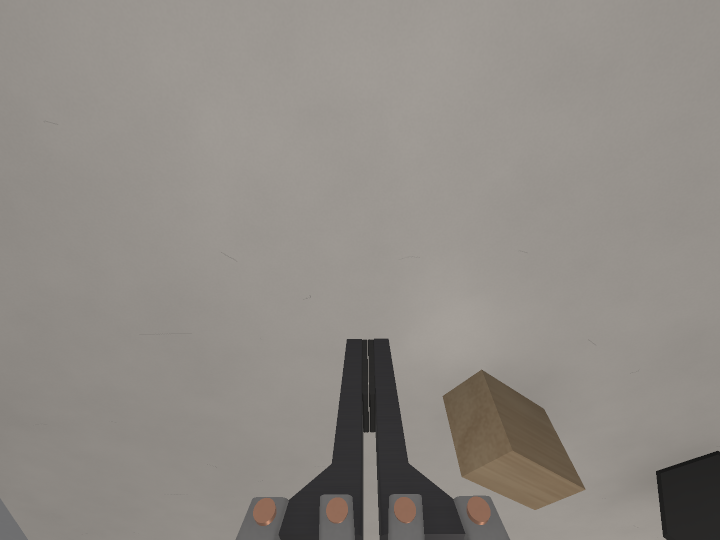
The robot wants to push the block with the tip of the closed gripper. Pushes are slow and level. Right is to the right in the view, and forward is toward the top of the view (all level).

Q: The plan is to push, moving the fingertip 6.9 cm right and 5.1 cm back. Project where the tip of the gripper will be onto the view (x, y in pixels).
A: [522, 438]

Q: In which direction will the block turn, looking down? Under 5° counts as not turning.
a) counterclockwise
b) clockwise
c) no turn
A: b

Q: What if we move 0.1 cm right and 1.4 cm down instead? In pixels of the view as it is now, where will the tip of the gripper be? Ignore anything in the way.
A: [369, 330]
